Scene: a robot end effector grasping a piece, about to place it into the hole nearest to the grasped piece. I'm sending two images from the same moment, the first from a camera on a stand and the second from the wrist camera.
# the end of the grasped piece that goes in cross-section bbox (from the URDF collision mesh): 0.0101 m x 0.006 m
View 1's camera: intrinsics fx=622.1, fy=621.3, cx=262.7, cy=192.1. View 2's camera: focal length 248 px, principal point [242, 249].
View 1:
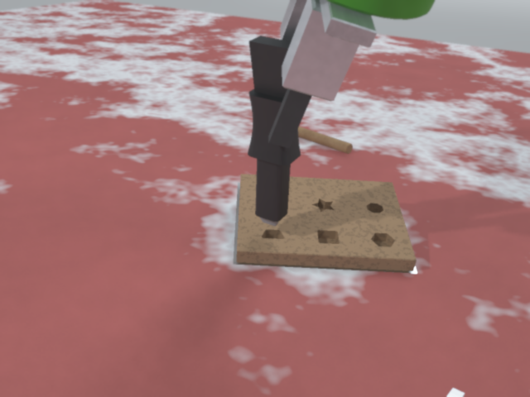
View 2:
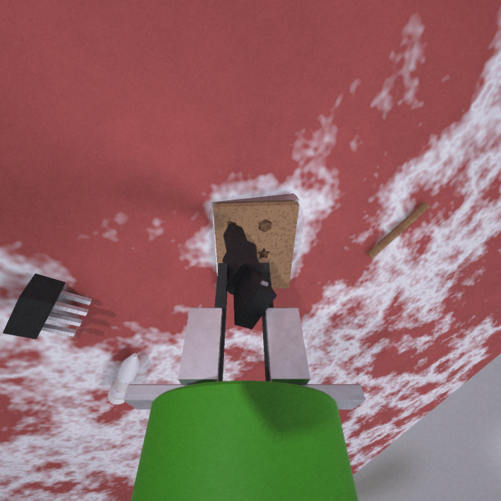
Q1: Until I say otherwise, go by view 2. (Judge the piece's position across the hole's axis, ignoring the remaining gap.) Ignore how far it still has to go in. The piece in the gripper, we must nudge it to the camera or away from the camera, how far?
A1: Away from the camera, 1 mm.
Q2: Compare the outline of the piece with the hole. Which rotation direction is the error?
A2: Clockwise
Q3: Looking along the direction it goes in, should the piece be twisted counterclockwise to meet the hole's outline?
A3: Yes.
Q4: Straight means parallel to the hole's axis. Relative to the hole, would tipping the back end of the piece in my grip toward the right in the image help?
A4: No
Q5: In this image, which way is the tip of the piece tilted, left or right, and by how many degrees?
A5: Left, 5 degrees
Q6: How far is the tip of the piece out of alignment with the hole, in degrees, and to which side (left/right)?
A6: 5 degrees, left
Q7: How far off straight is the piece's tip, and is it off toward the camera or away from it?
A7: 2°, away from the camera
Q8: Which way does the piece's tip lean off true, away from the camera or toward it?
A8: Away
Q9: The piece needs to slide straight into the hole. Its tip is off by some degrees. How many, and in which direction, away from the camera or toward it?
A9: 2 degrees, away from the camera.
